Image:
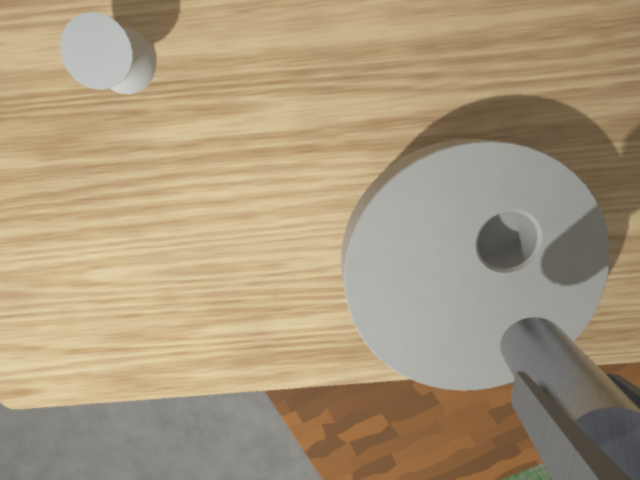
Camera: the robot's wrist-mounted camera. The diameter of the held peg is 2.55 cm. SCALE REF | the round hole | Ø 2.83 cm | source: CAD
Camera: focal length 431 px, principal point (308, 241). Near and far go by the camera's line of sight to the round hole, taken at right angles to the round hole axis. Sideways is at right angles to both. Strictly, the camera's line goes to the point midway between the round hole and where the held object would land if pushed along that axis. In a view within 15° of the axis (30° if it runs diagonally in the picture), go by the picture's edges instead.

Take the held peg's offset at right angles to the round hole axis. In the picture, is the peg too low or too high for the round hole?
It's too low in the picture.
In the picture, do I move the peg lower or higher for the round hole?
Move it higher in the picture.
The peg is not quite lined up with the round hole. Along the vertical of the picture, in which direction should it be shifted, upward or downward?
Upward
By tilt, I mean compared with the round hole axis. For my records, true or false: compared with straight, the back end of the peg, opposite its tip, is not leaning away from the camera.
True
